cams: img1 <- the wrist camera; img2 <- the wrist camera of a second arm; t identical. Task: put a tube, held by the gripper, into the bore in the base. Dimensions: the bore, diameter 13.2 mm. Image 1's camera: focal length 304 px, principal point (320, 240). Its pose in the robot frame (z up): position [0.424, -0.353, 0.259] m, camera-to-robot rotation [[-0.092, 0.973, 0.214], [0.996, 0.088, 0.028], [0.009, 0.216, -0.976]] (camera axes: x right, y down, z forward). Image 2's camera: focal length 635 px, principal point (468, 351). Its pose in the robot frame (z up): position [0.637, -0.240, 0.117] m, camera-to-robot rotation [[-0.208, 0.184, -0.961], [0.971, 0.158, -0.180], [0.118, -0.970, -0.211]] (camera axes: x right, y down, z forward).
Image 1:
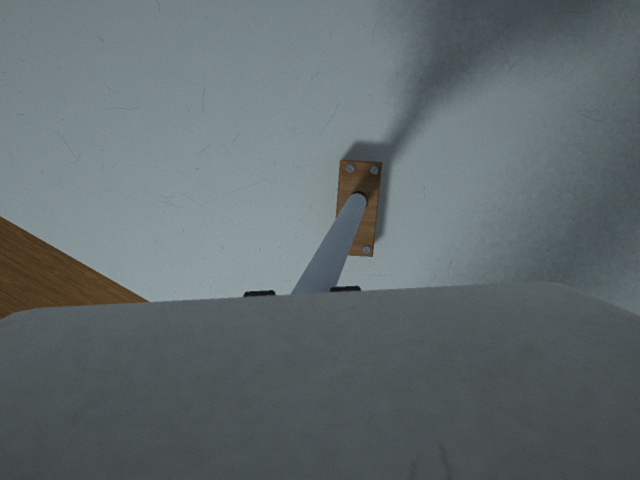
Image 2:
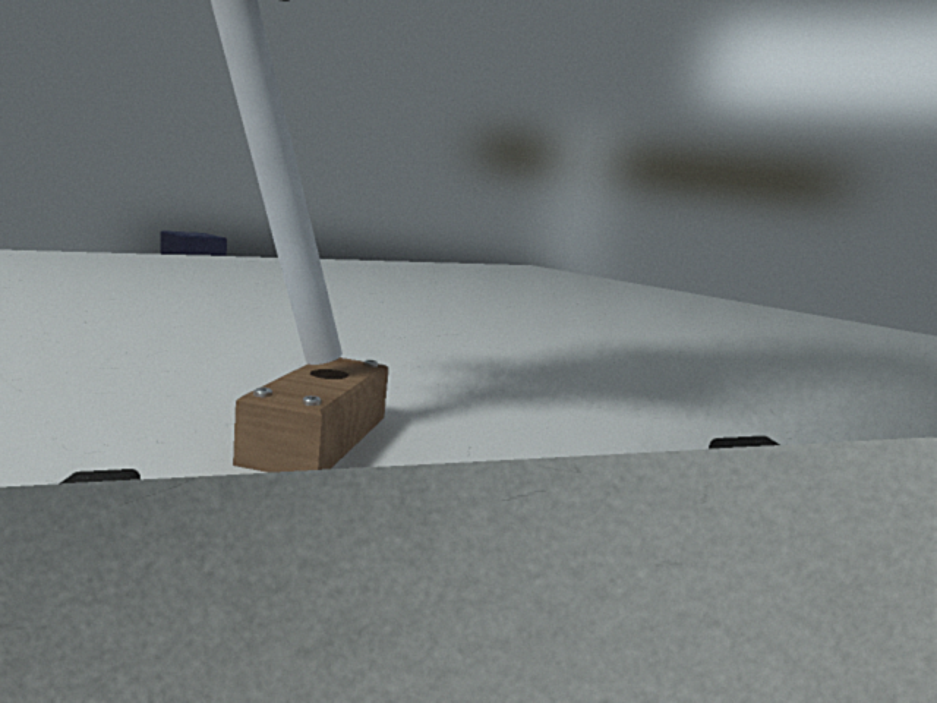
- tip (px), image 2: (324, 357)
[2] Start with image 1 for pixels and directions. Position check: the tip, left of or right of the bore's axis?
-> left
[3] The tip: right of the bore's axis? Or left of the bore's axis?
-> left
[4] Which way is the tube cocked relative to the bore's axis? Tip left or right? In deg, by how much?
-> 14 deg right
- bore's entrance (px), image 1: (358, 201)
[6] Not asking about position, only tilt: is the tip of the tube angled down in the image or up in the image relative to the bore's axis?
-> up
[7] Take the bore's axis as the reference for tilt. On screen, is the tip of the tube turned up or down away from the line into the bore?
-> up
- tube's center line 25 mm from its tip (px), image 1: (350, 214)
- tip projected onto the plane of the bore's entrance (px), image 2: (323, 373)
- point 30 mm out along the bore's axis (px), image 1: (365, 205)
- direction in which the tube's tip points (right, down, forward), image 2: [0.15, 0.92, 0.35]
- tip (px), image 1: (356, 203)
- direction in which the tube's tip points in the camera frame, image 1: [0.24, -0.38, 0.89]
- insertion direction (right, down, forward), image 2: [-0.12, 0.97, 0.21]
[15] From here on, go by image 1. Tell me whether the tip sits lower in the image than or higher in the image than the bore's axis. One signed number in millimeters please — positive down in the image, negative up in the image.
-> +1
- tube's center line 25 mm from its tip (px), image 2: (306, 286)
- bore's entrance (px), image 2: (329, 374)
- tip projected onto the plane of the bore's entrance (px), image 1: (355, 202)
